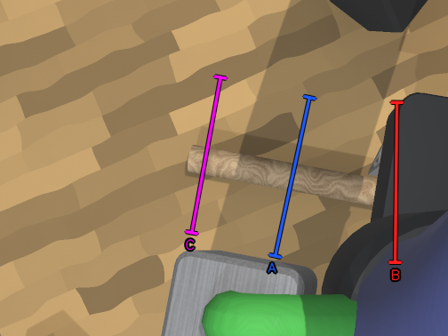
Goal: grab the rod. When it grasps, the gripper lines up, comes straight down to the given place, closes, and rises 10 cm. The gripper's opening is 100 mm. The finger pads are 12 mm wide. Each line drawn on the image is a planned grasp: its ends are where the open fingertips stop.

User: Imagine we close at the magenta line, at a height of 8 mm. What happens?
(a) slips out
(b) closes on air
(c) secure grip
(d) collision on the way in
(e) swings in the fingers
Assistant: c
